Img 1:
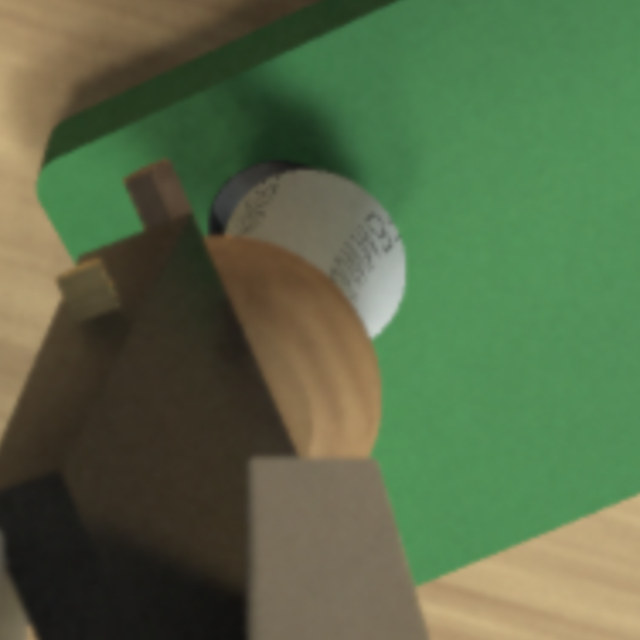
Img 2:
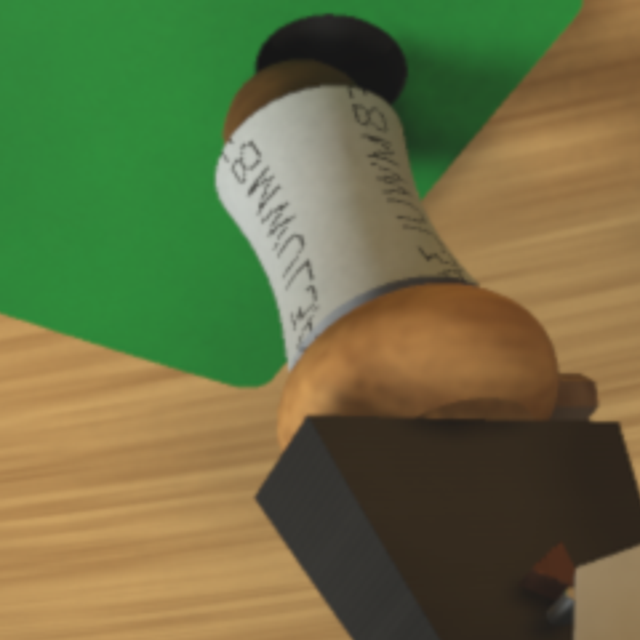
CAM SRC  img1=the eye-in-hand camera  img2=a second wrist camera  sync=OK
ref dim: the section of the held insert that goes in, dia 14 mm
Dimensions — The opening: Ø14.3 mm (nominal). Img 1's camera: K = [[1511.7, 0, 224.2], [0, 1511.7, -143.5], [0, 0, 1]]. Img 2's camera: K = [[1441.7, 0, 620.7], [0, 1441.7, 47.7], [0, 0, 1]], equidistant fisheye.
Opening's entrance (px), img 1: [279, 225]
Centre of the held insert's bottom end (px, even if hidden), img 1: [329, 236]
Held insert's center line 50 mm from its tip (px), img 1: [183, 462]
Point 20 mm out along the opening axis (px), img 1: [286, 332]
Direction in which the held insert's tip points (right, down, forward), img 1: [0.27, -0.08, 0.96]
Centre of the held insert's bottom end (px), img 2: [287, 107]
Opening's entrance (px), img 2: [331, 72]
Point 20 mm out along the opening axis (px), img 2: [328, 231]
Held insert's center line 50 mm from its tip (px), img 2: [483, 538]
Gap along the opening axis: 2.0 mm
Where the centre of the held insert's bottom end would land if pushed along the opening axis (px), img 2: [288, 93]
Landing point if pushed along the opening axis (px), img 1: [327, 227]
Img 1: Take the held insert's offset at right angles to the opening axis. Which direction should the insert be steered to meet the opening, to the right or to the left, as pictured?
It should be steered to the left.
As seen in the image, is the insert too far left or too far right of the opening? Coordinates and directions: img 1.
Too far right
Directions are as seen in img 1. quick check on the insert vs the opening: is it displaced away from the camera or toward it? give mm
away from the camera, 0.7 mm
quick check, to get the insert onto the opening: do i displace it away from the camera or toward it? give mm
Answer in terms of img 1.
toward the camera, 0.7 mm
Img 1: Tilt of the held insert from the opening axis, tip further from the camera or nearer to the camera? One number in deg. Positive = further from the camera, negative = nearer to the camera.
+11
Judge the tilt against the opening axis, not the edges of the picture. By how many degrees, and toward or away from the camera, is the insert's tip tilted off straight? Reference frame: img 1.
11 degrees, away from the camera.
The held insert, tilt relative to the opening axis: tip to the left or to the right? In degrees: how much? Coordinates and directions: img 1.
Right, 15°
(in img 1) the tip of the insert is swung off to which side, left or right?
right
